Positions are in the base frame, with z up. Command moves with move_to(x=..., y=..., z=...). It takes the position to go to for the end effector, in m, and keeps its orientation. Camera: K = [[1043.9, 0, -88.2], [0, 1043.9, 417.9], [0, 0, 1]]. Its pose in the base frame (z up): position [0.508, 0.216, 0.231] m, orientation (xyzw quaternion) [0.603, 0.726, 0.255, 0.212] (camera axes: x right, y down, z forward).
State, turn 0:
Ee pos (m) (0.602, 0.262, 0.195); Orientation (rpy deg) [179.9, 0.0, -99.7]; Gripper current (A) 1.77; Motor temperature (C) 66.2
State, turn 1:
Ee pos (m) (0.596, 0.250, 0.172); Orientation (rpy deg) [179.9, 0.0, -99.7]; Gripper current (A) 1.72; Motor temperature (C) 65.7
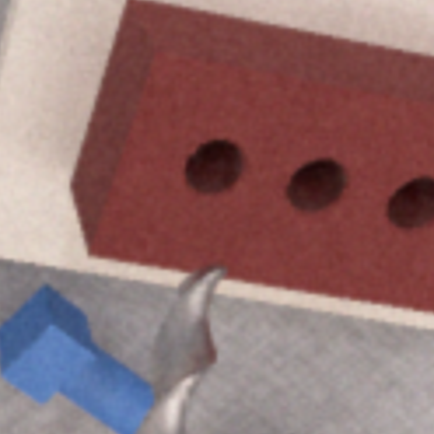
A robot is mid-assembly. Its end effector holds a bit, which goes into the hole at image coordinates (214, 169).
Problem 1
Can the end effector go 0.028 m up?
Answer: move_to(x=0.596, y=0.250, z=0.200)
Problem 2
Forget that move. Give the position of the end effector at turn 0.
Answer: (0.602, 0.262, 0.195)
